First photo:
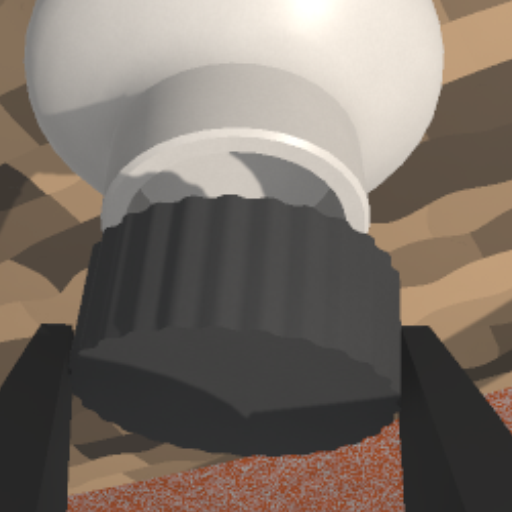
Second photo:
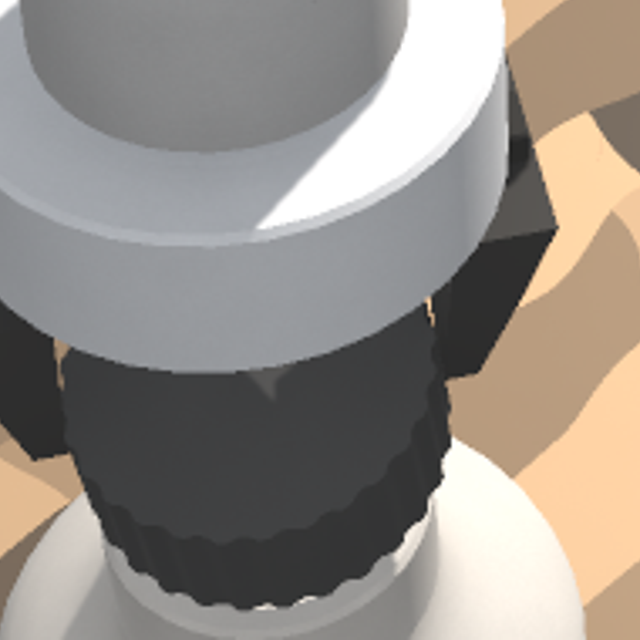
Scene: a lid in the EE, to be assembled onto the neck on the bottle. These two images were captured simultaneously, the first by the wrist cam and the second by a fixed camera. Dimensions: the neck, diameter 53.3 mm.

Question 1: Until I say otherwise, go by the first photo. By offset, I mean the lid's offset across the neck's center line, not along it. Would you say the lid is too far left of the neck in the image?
No
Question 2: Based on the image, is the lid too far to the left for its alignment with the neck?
No
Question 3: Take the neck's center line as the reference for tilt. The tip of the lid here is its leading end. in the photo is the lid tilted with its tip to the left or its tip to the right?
right
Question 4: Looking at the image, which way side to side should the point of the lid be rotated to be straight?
Left
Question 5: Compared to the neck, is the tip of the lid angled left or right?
Right.
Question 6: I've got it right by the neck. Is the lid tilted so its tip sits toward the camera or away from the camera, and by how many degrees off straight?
Tip toward the camera, 7°
